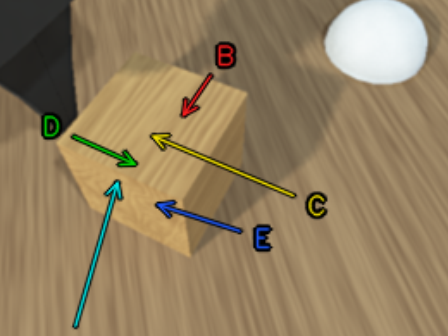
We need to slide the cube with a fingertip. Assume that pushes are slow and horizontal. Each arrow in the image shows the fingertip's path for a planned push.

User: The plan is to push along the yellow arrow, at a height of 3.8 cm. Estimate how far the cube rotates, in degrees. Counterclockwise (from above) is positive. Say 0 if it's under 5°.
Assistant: 0
